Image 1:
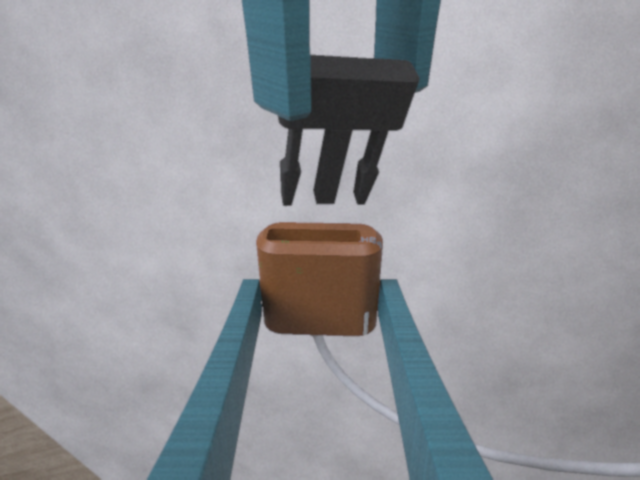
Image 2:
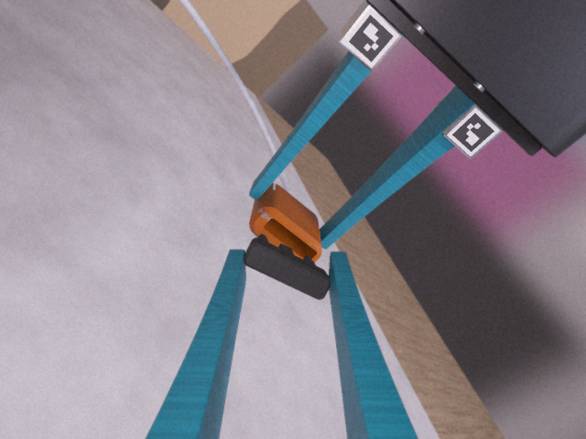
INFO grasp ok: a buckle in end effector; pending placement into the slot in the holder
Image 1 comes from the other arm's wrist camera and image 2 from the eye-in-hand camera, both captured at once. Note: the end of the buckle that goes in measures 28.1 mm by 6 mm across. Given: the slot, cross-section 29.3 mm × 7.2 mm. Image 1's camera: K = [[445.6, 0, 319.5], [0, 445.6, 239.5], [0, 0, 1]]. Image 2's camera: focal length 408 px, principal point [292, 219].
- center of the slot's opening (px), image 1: [313, 235]
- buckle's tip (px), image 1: [323, 198]
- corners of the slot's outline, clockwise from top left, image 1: [268, 228], [360, 230], [361, 242], [265, 240]
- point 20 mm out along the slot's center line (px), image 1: [312, 175]
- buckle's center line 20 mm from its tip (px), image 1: [335, 145]
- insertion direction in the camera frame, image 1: [0.01, 0.85, 0.53]
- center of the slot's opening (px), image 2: [290, 240]
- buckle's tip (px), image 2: [283, 251]
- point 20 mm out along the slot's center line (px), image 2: [290, 261]
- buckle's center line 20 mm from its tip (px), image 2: [285, 259]
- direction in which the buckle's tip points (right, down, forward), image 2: [-0.06, -0.09, 0.99]
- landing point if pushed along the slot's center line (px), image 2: [283, 239]
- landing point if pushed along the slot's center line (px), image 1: [323, 232]
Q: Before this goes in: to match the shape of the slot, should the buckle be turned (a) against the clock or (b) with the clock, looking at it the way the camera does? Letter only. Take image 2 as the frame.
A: b
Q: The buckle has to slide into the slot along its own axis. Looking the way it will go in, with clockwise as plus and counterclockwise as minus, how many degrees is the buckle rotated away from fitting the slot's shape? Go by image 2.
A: -14°
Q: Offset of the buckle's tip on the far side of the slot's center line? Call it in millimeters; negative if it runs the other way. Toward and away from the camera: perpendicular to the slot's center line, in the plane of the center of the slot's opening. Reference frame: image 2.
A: -0.5
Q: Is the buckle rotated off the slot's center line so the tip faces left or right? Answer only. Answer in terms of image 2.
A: left
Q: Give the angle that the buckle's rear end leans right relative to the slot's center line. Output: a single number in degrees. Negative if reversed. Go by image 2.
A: 3
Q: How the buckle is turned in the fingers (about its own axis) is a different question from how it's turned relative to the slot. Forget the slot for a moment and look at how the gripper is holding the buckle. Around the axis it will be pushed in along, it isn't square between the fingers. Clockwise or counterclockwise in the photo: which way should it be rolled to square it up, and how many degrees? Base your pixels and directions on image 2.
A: counterclockwise, 25 degrees
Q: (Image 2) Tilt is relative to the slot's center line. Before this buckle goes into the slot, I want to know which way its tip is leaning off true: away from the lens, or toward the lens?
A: Away from the lens
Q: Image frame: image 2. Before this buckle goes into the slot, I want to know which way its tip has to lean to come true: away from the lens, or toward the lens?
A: Toward the lens
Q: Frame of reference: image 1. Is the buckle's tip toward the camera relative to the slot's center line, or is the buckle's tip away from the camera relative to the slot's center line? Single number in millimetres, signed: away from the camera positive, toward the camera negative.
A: 1.6
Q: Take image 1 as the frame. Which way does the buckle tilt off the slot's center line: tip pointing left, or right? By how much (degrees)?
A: left, 9°
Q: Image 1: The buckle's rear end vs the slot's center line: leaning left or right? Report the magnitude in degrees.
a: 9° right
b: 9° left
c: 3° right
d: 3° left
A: a
